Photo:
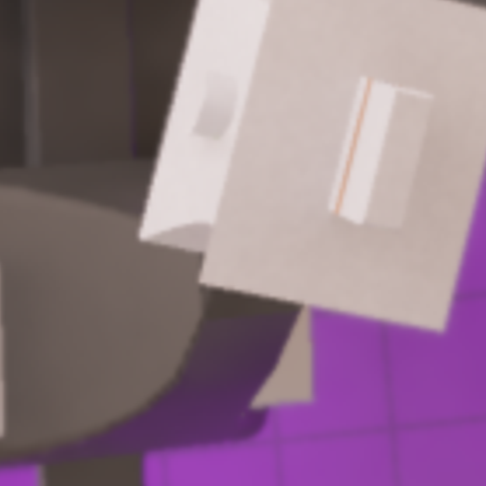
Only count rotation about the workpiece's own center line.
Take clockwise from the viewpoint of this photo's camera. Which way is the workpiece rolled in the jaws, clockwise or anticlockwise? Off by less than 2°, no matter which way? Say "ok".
clockwise

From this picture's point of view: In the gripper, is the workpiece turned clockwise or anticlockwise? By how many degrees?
16° clockwise

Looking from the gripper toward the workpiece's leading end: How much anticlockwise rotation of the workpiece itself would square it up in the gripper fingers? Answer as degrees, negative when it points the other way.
-16
